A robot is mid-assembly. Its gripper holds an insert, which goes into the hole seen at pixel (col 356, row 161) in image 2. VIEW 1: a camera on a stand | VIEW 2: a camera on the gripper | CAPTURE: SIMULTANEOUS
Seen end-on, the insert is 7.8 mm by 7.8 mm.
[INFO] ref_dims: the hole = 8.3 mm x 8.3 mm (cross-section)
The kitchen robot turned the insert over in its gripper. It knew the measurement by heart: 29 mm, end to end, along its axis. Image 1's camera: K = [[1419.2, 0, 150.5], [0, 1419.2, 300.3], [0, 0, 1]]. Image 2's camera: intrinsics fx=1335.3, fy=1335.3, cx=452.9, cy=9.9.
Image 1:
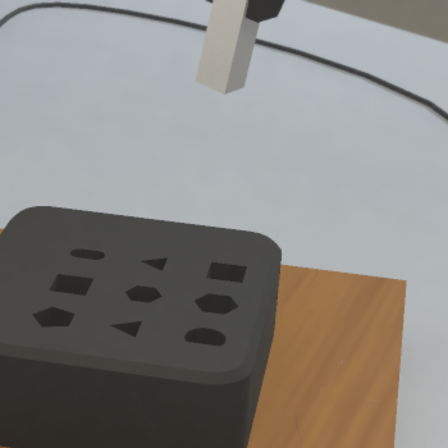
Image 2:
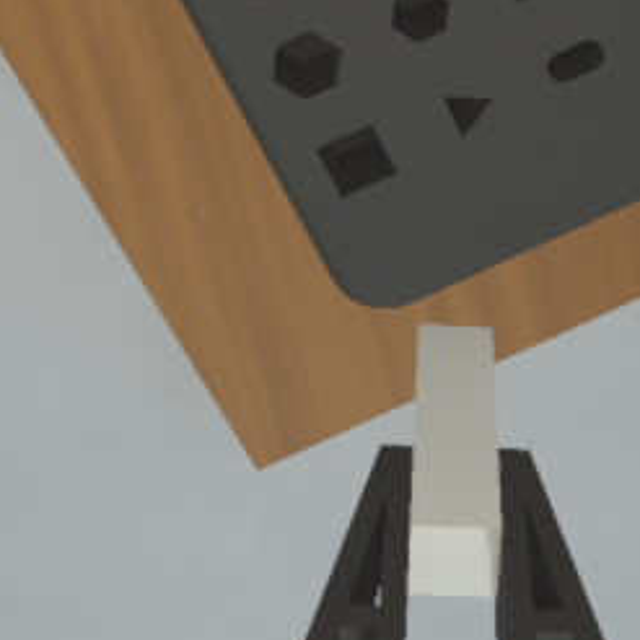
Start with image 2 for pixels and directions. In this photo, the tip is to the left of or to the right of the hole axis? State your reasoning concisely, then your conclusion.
Tip at (453, 356), hole at (356, 161)
Gap along the axis ≈ 42.1 mm
Pushed straight in, it lands at (410, 179)
Its miss has a component of 49.4 px right
Scale that way ≈ 7.43 px/mm
Offset = 49.4 / 7.43 = 6.6 mm
Answer: right
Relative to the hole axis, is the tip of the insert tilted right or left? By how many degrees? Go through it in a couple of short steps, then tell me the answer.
Tip at (453, 356)
20 mm back along its center line: (453, 491)
If it were straight, that would be at (483, 480)
The difference has a component of 31.4 px left
At about 10.85 px/mm, that's 31.4 / 10.85 = 2.9 mm
Its back end leans asin(2.9 / 20) = 8° that way, so its tip points right
Answer: 8° right
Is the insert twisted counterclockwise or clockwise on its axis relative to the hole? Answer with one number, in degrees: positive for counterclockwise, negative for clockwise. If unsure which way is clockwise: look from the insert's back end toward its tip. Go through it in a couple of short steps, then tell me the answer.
Across its tip, its midline runs from (417, 355) to (490, 357)
Matched to the hole, that would run from (420, 368) to (487, 344)
So it's rolled about 25° clockwise
Answer: -25
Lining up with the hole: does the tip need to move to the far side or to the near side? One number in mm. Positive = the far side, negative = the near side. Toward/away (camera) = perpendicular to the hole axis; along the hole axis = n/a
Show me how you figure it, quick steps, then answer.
Image 2: tip at (453, 356), hole at (356, 161)
Image 1: tip at (219, 84), hole at (226, 272)
Let g be the gap along the axis, d the offset away from image 2's camera, and s the offset to the right in image 2
s ≈ 6.6 mm
In image 2 it looks 22.1 mm out along the axis: 0.44 g + 0.9 d - 0.04 s = 22.1
In image 1 it looks 40.4 mm out along the axis: 0.89 g + 0.43 d + 0.16 s = 40.4
Solving: g = 42.2 mm, d = 4.2 mm
Answer: -4.2
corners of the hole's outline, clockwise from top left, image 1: (211, 261), (247, 266), (242, 282), (205, 278)
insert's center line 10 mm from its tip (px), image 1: (229, 41)
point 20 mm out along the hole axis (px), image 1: (233, 191)
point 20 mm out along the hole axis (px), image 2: (368, 233)
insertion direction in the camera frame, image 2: [-0.14, -0.33, 0.93]
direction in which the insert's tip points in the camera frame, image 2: [0.00, -0.38, 0.92]
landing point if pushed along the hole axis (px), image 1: (207, 258)
